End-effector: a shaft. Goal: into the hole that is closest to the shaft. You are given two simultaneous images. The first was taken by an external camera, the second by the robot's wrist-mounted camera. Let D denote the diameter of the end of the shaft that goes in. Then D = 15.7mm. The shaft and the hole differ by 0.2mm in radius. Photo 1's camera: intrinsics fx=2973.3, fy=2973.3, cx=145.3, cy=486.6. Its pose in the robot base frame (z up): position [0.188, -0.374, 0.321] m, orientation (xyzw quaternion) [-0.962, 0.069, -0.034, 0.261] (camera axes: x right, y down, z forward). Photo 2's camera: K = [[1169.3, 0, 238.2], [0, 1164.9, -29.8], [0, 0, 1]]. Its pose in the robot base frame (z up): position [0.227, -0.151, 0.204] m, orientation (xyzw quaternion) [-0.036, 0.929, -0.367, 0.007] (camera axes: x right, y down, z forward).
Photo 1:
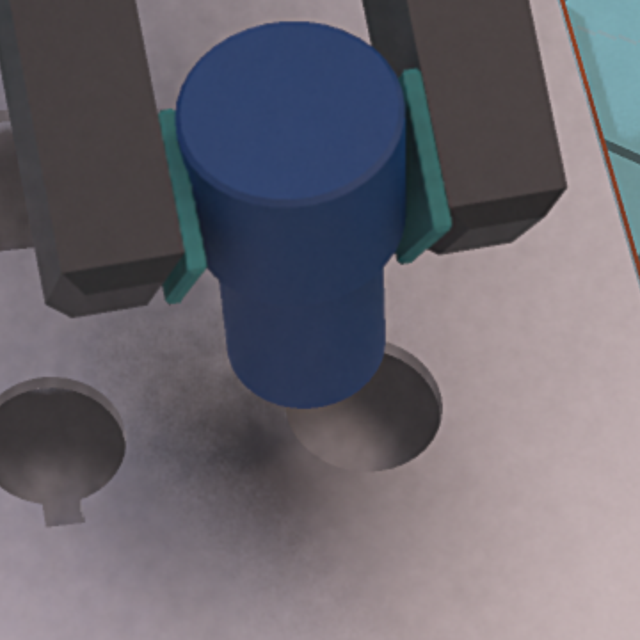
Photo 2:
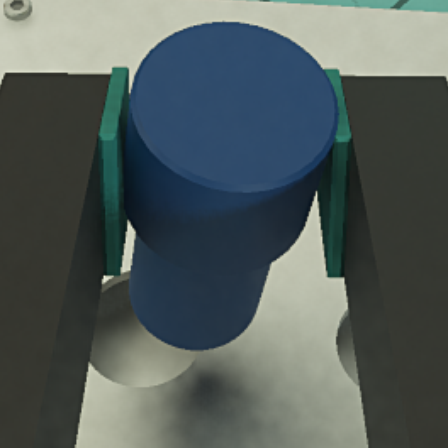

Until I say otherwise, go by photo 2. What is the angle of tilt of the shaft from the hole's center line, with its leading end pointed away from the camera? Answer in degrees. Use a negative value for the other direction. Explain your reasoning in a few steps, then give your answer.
Leading end at [194, 290]
30 mm back along its center line: [224, 150]
If it were straight, that would be at [189, 147]
The difference has a component of 4.2 px closer to the camera
At about 8.26 px/mm, that's 4.2 / 8.26 = 0.5 mm
Its tail end leans asin(0.5 / 30) = 1° that way, so its leading end points farther from the camera
Final answer: 1
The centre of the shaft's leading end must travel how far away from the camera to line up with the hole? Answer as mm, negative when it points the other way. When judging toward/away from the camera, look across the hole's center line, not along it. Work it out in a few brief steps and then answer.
Photo 2: leading end at [194, 290], hole at [142, 325]
Photo 1: leading end at [306, 344], hole at [363, 403]
Let g be the gap along the axis, d the offset away from photo 2's camera, and s the offset to the right in photo 2
s ≈ 6.6 mm
In photo 2 it looks 3.2 mm out along the axis: 0.44 g + 0.9 d - 0.04 s = 3.2
In photo 1 it looks 4.8 mm out along the axis: 0.54 g - 0.74 d - 0.41 s = 4.8
Solving: g = 11.5 mm, d = -1.8 mm
Final answer: 1.8
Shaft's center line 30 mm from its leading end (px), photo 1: [293, 167]
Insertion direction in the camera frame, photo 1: [-0.03, 0.51, 0.86]
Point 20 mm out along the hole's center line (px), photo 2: [134, 246]
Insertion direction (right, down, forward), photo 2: [-0.01, 0.68, 0.73]
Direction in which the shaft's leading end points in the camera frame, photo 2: [-0.13, 0.67, 0.73]
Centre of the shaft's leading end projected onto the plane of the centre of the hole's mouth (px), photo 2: [195, 334]
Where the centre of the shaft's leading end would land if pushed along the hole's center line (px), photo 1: [297, 406]
